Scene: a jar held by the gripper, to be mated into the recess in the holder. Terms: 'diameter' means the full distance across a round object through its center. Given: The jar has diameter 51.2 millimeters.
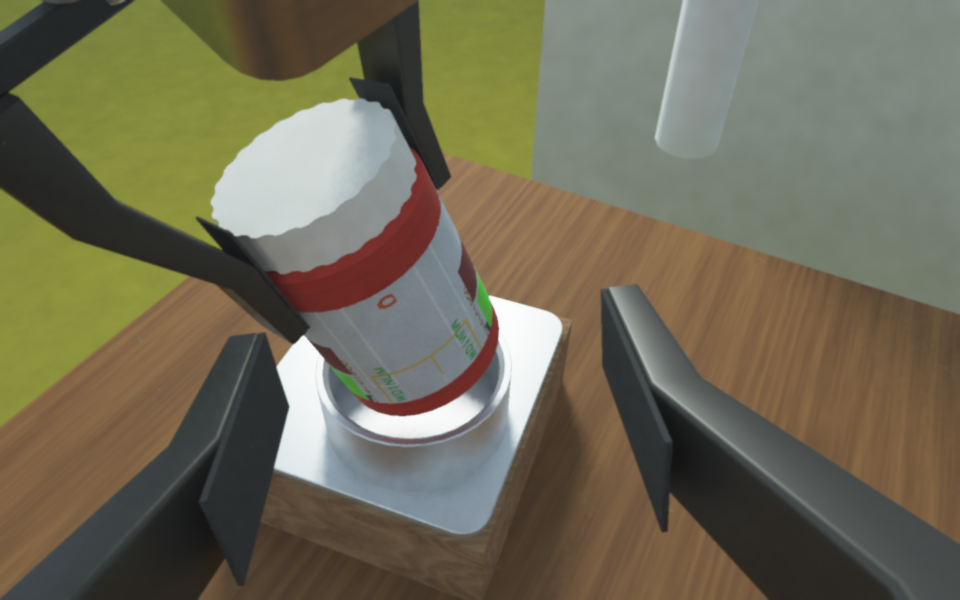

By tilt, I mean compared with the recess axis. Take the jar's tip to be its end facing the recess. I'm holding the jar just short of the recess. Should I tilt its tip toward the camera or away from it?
Toward the camera.
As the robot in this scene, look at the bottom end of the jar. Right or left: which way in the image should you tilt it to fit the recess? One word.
left
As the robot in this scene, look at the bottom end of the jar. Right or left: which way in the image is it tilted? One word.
right
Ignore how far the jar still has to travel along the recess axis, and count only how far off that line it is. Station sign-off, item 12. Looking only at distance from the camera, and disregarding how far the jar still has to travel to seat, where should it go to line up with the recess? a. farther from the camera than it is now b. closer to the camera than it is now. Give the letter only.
a
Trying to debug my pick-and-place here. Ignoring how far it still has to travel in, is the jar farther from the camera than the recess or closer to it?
Closer
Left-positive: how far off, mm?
-3.5 mm
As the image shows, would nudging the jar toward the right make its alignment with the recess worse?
Yes
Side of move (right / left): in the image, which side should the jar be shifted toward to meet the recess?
Left
